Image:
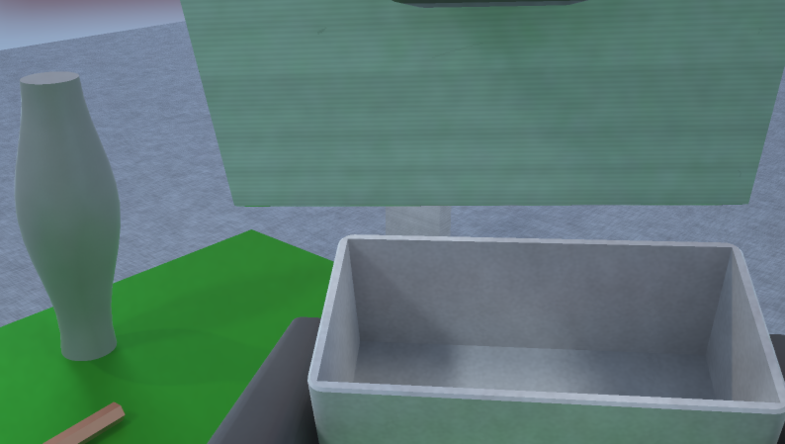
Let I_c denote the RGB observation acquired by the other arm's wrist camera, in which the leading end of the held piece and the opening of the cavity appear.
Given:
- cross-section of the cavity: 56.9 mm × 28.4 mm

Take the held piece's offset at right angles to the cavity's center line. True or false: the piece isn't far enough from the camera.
True
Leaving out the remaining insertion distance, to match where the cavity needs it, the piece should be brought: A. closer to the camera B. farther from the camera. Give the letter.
B
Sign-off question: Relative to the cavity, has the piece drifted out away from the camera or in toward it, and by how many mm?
In toward the camera, 5.4 mm
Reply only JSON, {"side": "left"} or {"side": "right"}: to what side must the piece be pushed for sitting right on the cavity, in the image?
{"side": "right"}
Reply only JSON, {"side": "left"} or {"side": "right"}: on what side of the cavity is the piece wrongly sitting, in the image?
{"side": "left"}
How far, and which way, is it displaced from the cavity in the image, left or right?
7.4 mm left
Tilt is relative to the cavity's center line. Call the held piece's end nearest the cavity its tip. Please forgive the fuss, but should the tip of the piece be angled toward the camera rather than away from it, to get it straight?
Yes
